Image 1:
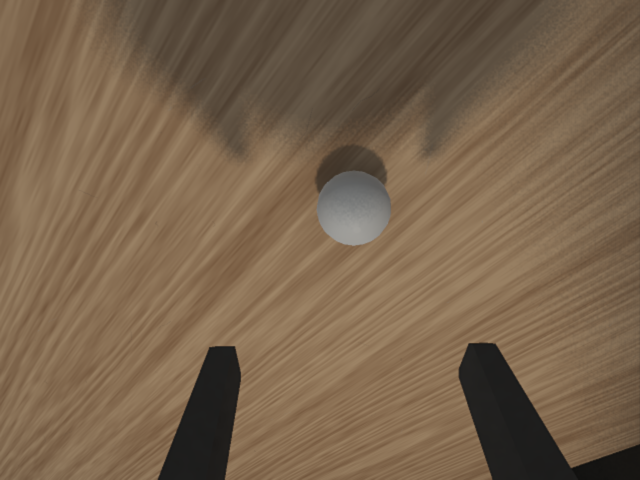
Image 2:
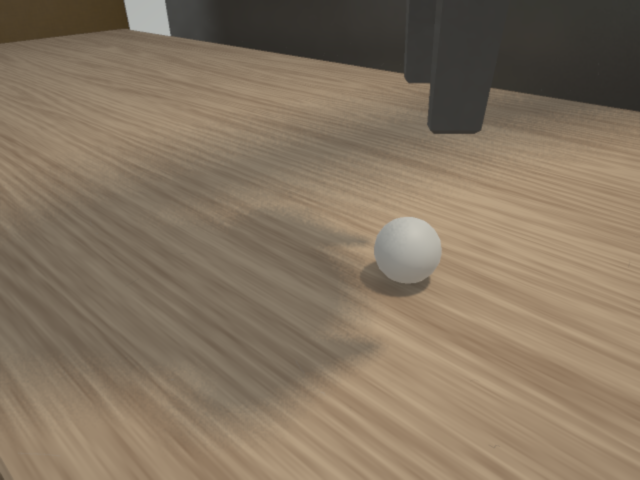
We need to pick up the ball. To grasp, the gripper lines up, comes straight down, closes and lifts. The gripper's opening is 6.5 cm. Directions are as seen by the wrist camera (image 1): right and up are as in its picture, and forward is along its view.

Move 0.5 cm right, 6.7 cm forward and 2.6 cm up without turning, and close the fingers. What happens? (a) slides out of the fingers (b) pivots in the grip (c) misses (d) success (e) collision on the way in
c

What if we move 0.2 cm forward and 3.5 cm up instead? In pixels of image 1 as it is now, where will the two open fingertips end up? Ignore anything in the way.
(239, 238) and (461, 236)

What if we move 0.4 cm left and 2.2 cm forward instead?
(240, 339) and (427, 337)
